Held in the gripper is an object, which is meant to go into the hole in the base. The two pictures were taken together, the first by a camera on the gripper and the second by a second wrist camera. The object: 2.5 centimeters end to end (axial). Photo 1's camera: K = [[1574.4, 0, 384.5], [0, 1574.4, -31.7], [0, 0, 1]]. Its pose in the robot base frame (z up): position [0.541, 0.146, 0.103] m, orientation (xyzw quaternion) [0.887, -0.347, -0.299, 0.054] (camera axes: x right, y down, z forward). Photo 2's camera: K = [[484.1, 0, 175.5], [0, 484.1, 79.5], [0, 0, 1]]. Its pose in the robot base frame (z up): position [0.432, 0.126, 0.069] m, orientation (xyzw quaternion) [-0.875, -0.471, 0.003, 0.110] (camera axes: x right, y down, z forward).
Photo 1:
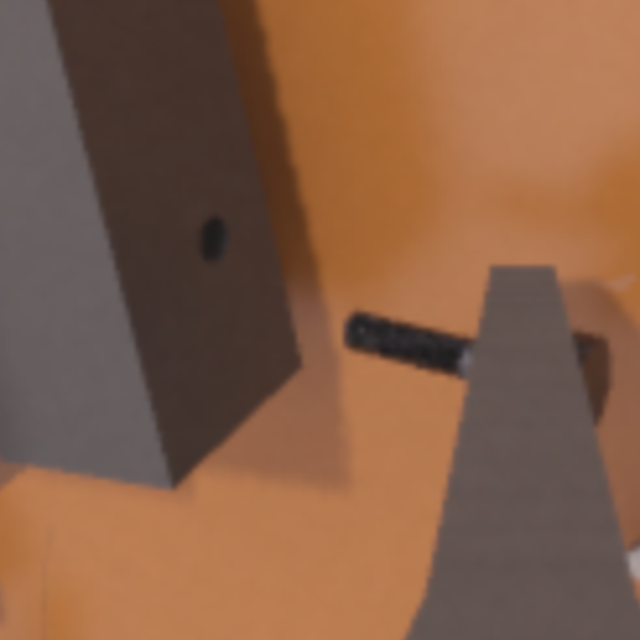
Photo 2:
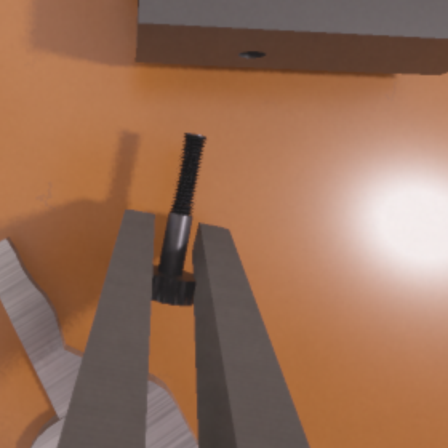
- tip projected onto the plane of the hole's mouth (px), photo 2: (196, 53)
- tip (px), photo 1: (351, 329)
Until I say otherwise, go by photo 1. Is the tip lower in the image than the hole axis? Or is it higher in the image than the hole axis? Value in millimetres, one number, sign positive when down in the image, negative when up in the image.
7.5
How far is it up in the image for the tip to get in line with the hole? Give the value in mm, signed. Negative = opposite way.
7.5
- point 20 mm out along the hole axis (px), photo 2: (253, 177)
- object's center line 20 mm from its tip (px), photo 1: (544, 378)
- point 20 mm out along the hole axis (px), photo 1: (386, 250)
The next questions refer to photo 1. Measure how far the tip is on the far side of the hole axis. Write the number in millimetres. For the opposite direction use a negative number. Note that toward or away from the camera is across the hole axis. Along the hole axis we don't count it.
5.4
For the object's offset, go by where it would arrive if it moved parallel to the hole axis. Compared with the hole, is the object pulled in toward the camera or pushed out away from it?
Pushed out
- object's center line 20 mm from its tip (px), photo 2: (171, 263)
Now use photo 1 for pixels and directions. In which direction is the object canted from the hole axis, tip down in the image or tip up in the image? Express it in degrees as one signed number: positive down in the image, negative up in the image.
-8
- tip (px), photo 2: (195, 135)
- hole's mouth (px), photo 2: (252, 54)
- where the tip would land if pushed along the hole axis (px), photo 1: (239, 318)
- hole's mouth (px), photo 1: (214, 240)
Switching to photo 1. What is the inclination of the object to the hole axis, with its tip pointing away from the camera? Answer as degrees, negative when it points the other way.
-6
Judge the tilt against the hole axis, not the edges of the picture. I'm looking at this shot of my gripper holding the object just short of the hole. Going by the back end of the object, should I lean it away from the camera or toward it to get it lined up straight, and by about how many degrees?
Toward the camera, 6°
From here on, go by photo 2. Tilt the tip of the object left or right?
Left
